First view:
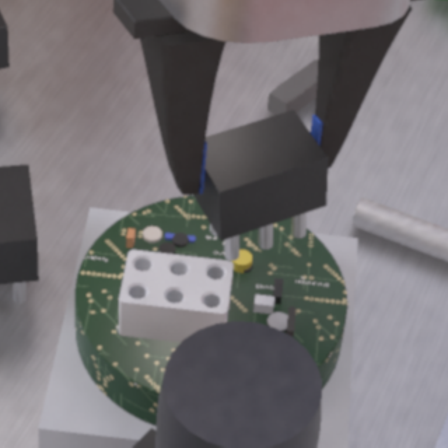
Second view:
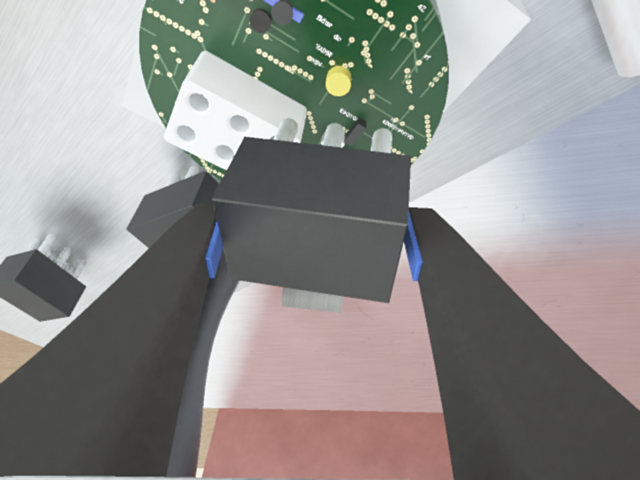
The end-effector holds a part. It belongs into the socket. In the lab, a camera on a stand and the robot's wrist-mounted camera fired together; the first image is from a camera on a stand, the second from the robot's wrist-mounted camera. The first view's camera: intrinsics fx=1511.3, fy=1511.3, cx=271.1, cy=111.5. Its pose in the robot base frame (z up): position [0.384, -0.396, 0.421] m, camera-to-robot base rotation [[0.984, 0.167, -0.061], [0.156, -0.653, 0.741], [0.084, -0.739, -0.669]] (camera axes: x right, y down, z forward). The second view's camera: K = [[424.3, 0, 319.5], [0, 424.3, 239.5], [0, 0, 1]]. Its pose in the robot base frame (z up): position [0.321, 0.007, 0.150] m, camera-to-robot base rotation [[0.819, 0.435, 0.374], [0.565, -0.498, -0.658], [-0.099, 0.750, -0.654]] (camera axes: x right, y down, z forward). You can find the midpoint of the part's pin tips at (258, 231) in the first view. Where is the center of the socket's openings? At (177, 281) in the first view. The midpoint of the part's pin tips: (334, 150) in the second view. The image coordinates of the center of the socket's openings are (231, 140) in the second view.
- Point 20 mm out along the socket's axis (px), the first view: (179, 239)
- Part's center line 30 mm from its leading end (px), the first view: (257, 166)
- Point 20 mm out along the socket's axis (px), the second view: (213, 186)
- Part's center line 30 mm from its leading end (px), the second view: (314, 230)
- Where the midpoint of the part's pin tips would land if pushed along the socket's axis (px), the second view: (336, 134)
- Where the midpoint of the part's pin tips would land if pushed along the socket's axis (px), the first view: (256, 247)
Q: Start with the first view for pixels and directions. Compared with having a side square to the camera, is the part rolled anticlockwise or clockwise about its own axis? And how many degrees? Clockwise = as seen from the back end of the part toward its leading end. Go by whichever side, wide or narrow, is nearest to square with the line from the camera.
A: Anticlockwise, 24°
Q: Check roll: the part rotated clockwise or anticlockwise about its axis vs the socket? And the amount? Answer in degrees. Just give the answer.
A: Anticlockwise, 29°
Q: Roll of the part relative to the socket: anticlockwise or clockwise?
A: Anticlockwise
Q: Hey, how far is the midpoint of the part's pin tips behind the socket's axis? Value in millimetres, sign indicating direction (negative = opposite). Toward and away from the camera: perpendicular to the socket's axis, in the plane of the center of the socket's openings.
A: 18
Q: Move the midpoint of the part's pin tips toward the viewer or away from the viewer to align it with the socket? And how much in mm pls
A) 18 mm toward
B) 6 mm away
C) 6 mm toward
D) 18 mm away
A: A
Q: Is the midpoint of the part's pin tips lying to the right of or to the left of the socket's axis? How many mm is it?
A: Right, 25 mm
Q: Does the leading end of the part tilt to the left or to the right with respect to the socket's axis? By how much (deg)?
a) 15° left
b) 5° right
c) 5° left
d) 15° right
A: b
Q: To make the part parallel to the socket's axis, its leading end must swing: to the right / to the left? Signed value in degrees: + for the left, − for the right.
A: 5
